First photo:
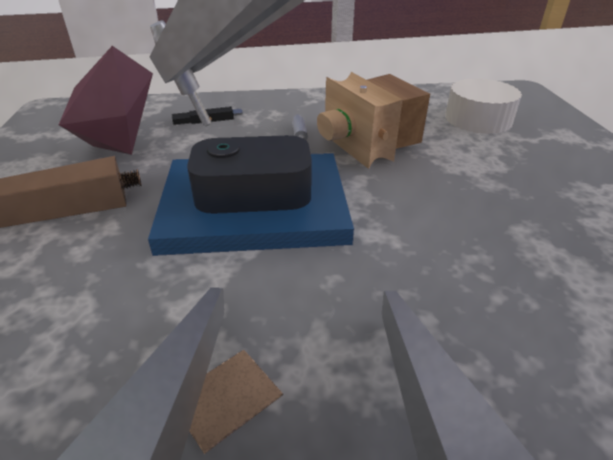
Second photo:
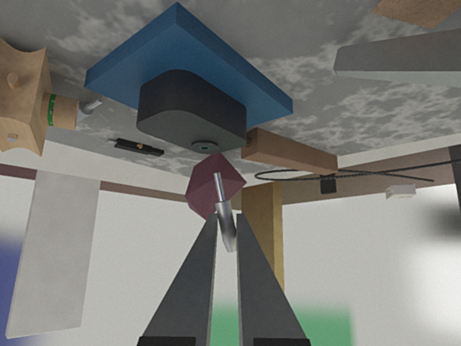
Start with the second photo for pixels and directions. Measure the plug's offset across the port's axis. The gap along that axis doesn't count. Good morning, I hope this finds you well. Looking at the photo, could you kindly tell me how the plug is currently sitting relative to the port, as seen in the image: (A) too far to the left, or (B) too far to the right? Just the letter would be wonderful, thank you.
B

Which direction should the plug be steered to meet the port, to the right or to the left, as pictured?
It should be steered to the left.

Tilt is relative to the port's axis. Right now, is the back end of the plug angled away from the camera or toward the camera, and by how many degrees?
Away from the camera, 12 degrees

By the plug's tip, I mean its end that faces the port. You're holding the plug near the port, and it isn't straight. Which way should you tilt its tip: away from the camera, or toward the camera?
away

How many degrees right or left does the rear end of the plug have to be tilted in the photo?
13° left.
